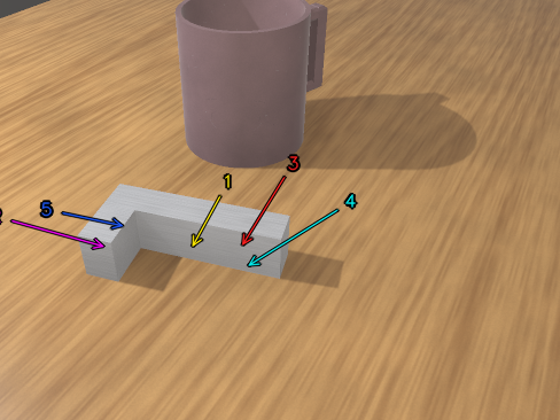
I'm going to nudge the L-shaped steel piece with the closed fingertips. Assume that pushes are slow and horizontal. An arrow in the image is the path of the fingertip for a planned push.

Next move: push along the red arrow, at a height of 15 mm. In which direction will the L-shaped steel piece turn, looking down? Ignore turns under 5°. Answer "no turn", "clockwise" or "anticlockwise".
clockwise
